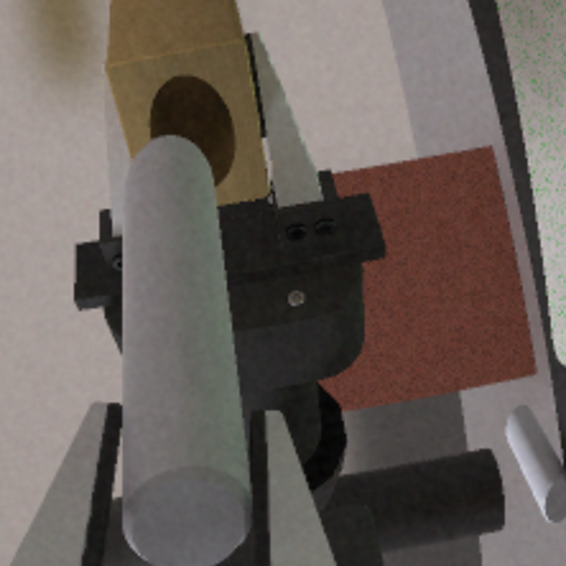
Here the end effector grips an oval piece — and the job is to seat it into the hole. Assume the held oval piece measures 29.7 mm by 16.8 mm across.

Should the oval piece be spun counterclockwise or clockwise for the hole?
Counterclockwise

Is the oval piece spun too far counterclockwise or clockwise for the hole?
Clockwise

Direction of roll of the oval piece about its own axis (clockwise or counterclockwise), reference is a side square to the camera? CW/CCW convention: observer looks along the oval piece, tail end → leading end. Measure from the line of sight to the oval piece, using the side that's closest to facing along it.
Clockwise

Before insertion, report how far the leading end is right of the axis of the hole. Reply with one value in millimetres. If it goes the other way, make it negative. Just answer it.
-5.7

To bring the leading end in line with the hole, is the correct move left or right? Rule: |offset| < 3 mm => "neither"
Right

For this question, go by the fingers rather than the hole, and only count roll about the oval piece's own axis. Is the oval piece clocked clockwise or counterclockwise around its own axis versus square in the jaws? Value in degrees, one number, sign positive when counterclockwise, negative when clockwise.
-0.4

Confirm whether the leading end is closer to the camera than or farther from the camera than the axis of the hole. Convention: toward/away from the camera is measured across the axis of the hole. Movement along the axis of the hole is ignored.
Closer
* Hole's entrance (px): (193, 135)
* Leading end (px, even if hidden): (168, 196)
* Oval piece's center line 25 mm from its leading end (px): (174, 296)
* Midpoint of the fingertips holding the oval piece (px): (186, 415)
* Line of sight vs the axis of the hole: 35.9 degrees
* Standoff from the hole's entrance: 23.8 mm
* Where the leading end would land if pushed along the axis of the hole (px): (164, 123)
